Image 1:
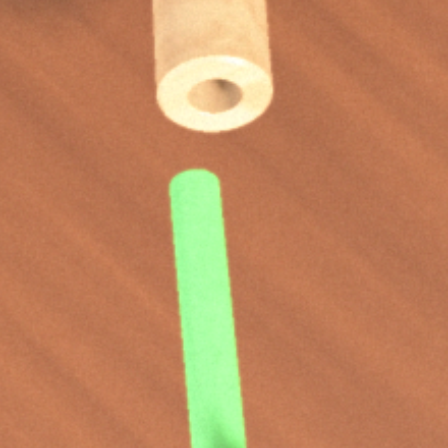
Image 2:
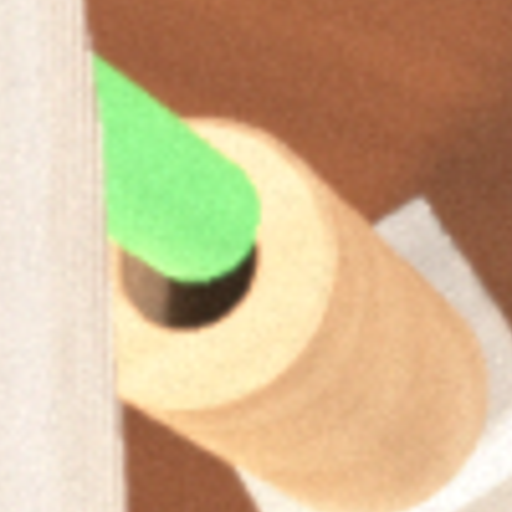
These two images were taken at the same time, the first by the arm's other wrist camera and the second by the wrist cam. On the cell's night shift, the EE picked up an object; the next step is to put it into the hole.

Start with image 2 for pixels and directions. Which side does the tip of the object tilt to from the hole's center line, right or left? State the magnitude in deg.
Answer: right, 2 degrees
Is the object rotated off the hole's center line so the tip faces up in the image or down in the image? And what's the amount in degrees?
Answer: 0 degrees
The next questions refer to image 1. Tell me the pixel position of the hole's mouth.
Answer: (215, 97)
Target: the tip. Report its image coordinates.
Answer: (194, 183)
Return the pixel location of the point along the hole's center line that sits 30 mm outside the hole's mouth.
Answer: (232, 367)
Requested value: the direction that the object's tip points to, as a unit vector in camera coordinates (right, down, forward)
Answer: [-0.07, -0.86, 0.51]
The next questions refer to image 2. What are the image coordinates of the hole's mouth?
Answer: (188, 260)
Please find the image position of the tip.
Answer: (199, 217)
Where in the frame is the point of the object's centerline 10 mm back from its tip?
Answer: (130, 169)
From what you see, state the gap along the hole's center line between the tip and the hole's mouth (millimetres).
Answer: 10.0 mm
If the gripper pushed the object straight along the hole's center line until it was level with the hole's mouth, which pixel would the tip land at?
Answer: (252, 260)
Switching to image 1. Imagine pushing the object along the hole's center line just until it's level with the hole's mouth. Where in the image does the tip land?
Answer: (189, 98)
